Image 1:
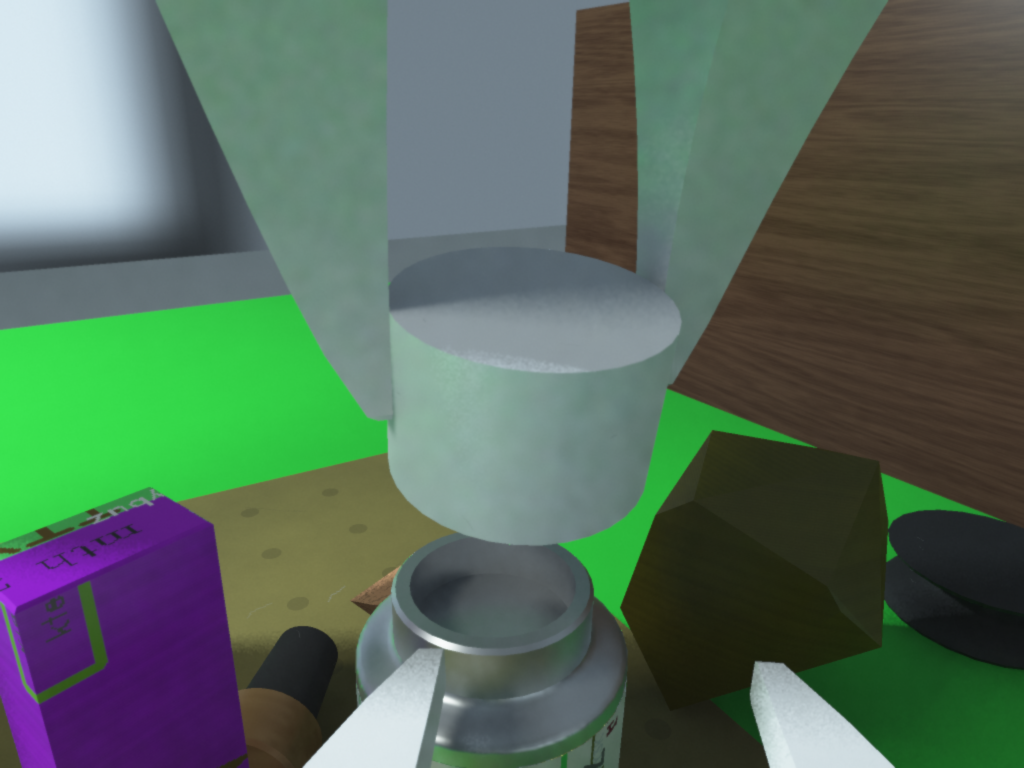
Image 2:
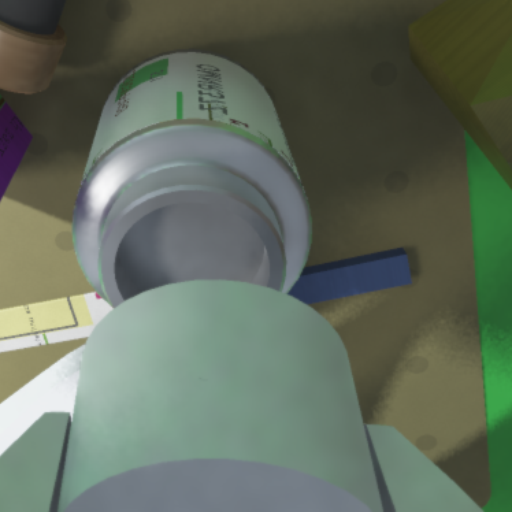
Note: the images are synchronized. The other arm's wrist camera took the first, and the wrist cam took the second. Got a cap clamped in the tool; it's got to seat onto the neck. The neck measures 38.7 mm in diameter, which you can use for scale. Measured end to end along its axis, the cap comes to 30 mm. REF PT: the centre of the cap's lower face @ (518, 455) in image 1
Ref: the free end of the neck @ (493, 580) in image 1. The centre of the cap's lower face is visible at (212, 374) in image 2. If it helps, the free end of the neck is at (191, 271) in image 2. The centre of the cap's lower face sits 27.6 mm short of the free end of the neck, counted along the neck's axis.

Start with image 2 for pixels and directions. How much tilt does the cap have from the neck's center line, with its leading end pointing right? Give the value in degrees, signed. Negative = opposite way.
1
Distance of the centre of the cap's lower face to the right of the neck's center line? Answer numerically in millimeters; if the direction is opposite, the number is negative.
3
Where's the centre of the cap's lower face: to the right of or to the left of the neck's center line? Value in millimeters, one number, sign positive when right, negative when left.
3
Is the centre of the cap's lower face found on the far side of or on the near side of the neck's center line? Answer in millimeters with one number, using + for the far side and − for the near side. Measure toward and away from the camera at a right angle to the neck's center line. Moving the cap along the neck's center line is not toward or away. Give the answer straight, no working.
3
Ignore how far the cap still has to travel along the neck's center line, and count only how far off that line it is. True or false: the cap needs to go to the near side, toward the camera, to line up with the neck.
True
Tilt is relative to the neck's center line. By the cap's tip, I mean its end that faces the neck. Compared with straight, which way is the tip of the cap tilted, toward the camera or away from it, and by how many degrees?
Toward the camera, 11°
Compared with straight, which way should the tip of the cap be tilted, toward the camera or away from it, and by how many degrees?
Away from the camera, 11°
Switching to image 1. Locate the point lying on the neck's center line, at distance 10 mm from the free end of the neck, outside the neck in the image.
(493, 536)
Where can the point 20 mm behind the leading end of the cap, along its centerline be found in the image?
(528, 356)
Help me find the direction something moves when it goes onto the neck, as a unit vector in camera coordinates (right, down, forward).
[-0.02, 0.94, 0.35]
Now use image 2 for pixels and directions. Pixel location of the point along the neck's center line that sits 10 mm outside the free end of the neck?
(192, 299)
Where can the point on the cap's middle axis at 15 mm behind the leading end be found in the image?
(215, 455)
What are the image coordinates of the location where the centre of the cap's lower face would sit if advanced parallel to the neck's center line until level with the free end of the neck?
(207, 283)
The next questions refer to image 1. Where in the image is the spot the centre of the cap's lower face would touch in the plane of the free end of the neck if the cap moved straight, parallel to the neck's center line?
(514, 586)
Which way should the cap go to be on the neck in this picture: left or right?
left
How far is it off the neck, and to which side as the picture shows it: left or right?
4 mm to the right
